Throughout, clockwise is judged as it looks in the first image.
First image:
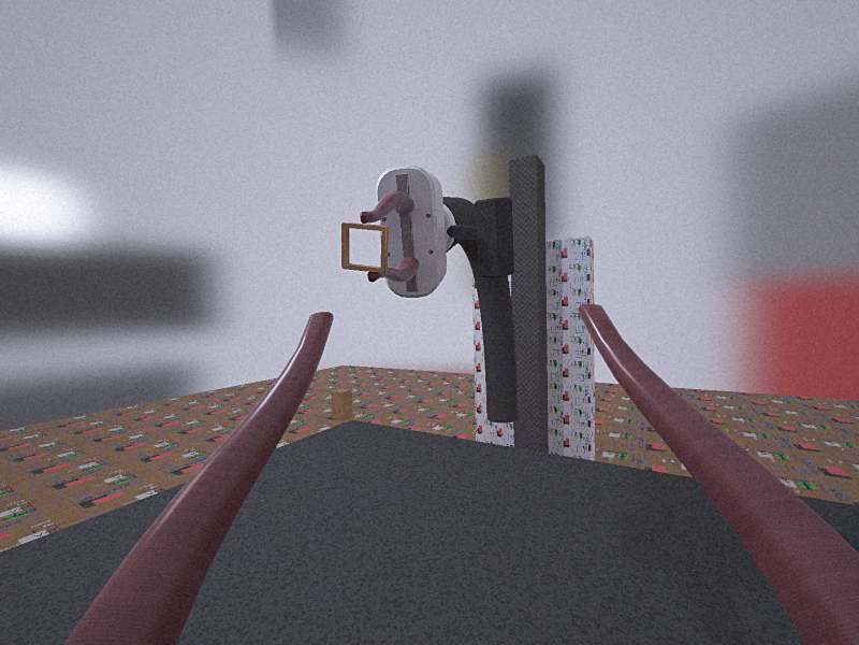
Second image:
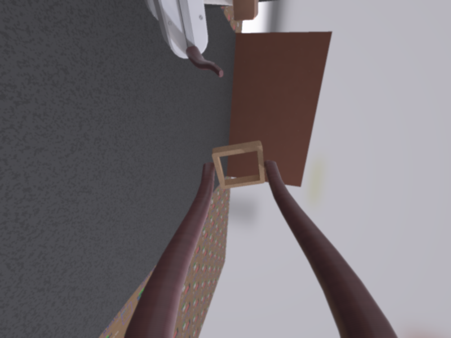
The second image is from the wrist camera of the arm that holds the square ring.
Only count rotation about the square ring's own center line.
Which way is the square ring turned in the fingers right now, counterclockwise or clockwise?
Clockwise
